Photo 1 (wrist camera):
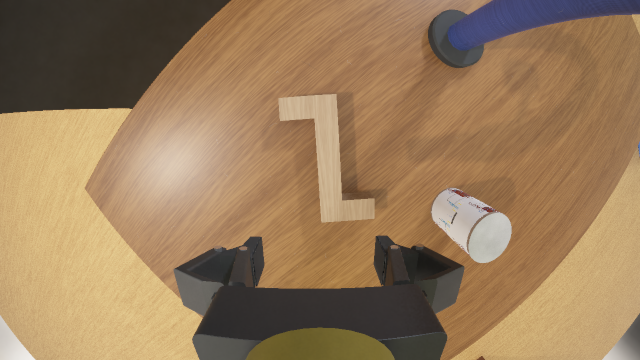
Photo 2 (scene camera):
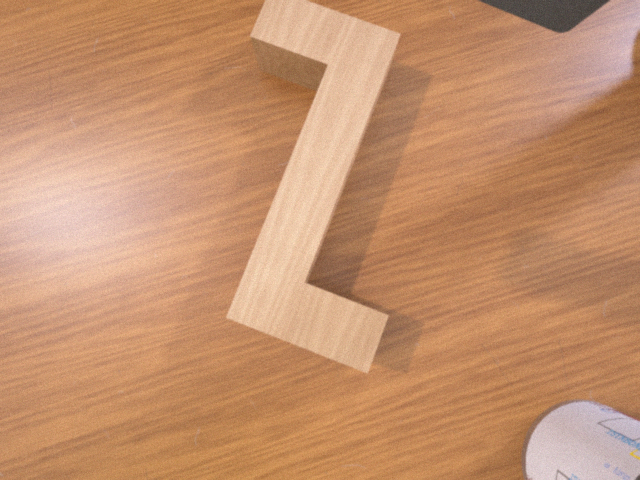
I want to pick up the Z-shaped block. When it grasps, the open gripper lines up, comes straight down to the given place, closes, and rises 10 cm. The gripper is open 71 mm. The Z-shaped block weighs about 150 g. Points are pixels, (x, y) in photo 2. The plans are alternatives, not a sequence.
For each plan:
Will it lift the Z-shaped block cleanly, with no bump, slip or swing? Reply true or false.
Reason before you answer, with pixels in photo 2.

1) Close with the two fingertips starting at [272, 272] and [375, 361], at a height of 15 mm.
Way in: a finger hits the Z-shaped block at [252, 286].
Answer: false

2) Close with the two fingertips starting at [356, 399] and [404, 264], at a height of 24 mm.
Way in: clear.
The fingers overlap it by 10 mm from their tips.
Width at the pads: 29 mm
Once gripped, the pads press on it head-on.
Weight: about 150 g
Center of mass: [317, 179], 88 mm horizontally from the middle of where it's gripped
The pads can hold that.
Answer: true
